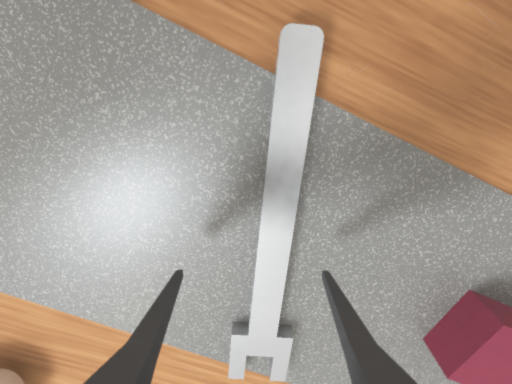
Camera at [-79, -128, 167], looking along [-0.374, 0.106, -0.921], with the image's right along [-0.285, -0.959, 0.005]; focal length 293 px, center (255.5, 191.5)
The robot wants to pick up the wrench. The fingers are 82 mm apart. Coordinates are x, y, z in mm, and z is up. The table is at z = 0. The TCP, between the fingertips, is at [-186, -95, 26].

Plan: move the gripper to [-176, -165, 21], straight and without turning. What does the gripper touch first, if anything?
Nothing

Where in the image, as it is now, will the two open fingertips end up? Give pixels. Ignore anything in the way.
[294, 224] and [438, 225]

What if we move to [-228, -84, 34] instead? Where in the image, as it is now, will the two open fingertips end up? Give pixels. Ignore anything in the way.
[189, 337] and [321, 338]

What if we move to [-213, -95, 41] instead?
[195, 325] and [336, 325]

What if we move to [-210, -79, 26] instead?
[173, 308] and [304, 309]

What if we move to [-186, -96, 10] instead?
[190, 256] and [317, 256]

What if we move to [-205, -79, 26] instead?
[171, 303] and [303, 303]

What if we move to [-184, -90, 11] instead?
[180, 257] and [308, 258]
